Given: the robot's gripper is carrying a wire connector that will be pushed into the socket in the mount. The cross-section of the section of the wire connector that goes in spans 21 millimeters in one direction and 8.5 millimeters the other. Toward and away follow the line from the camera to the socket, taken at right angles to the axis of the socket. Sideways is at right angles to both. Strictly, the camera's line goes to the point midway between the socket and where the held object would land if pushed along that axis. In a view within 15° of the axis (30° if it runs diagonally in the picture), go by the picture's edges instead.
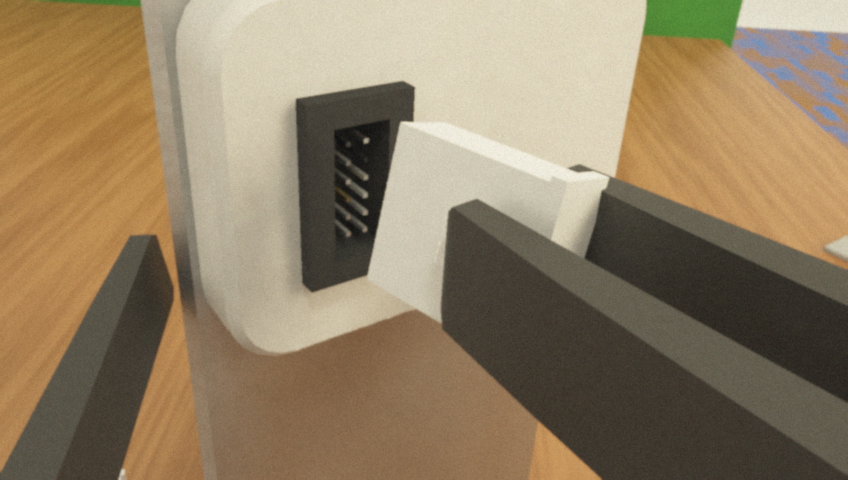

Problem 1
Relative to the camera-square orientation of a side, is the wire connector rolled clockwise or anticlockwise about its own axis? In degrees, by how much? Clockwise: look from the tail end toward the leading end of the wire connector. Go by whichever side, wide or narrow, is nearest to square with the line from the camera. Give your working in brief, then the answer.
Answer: Across its leading end, its midline runs from (387, 273) to (422, 121)
Square to the camera, that would run from (369, 273) to (439, 127)
So it's rolled about 21° anticlockwise
=> 21° anticlockwise

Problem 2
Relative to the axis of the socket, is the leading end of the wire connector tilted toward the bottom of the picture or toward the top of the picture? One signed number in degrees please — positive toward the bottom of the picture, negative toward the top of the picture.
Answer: 8

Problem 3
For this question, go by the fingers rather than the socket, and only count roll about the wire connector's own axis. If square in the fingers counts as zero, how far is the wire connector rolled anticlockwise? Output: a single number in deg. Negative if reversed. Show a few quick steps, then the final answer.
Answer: Across its leading end, its midline runs from (387, 273) to (422, 121)
Square in the fingers, that would run from (401, 268) to (407, 124)
So it's rolled about 14° clockwise
=> -14

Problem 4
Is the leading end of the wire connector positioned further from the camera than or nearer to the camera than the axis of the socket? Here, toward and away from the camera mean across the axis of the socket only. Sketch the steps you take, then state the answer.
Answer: Leading end at (404, 200), socket at (362, 192)
Gap along the axis ≈ 15.4 mm
Pushed straight in, it lands at (345, 158)
Its miss has a component of 33.6 px nearer to the camera
Scale that way ≈ 5.37 px/mm
Offset = 33.6 / 5.37 = 6.3 mm
=> nearer

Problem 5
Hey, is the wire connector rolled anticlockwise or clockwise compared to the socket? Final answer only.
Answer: clockwise

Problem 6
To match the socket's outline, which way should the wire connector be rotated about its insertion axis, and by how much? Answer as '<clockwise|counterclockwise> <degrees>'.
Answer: counterclockwise 14

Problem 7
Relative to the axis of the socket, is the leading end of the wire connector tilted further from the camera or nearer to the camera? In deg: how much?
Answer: 9° nearer

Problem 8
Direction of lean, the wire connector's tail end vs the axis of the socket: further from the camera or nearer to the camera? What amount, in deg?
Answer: 9° further
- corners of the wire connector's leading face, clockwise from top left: (399, 121), (443, 121), (409, 269), (365, 278)
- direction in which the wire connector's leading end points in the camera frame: [-0.73, -0.37, 0.58]
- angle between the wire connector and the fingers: 8°
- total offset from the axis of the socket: 6.8 mm
